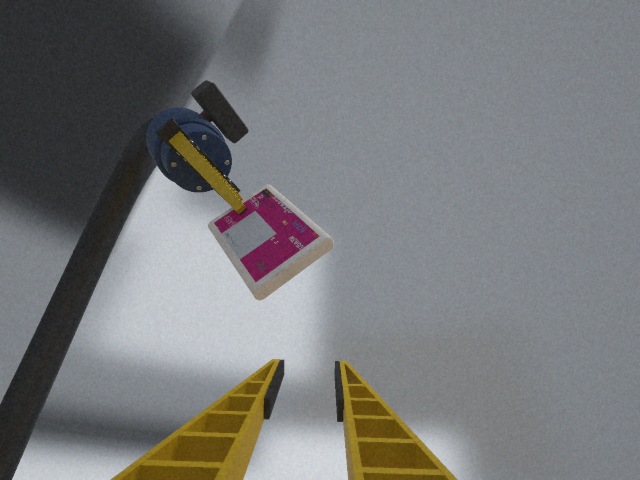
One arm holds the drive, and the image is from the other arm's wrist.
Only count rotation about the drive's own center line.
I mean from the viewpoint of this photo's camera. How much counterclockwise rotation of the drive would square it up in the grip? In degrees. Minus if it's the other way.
10.7
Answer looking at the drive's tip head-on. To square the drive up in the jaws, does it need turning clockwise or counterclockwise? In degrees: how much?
Counterclockwise, 10.7°
